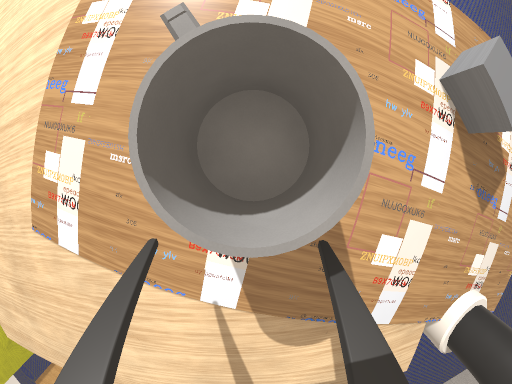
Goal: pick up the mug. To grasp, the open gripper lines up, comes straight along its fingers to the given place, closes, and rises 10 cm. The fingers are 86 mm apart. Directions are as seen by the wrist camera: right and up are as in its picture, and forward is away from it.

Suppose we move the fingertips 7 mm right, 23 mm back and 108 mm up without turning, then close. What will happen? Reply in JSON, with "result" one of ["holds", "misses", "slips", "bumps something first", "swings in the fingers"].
{"result": "holds"}

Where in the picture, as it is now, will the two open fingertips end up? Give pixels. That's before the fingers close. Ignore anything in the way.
(165, 34) and (333, 32)
